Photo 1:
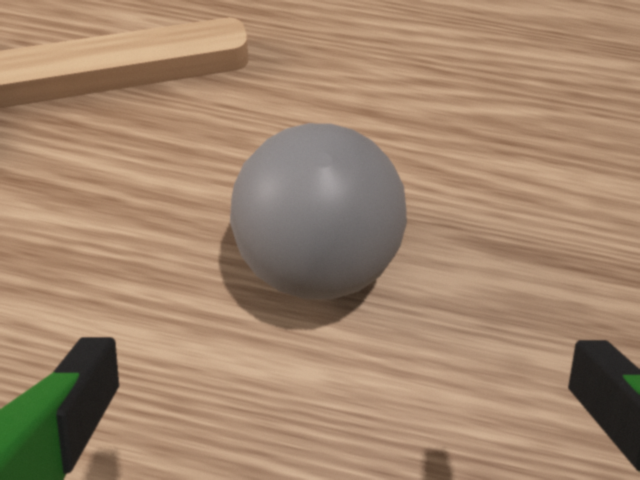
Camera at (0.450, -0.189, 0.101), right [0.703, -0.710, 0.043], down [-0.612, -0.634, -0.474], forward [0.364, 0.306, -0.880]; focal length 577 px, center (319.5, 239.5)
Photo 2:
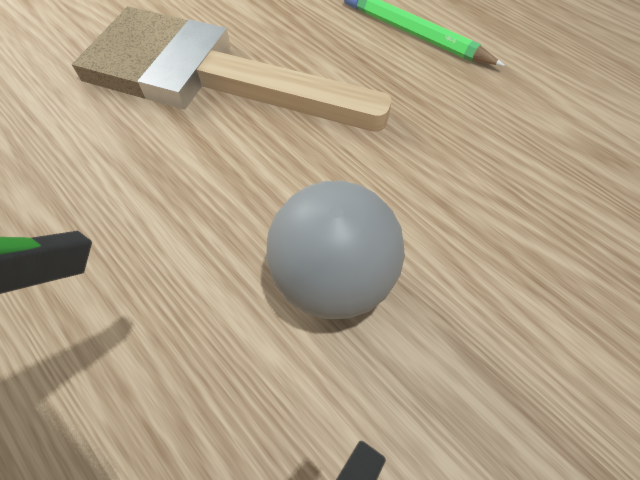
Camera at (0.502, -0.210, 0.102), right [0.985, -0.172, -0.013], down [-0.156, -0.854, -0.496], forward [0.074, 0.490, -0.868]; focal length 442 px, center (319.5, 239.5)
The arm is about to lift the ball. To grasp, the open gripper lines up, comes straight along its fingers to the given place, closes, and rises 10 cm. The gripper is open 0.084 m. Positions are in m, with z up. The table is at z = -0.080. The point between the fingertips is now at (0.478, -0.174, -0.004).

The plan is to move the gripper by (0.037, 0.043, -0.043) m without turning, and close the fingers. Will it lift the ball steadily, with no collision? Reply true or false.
true

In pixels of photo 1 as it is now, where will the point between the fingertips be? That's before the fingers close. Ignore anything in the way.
(316, 217)

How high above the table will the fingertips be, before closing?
0.033 m

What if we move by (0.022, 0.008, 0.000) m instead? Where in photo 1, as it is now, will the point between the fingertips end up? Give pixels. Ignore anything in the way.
(393, 263)

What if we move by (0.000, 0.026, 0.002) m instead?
(252, 267)

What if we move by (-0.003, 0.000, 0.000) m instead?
(333, 374)

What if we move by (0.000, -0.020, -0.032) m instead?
(401, 468)

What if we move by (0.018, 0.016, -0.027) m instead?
(339, 299)

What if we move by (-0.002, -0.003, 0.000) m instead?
(351, 385)
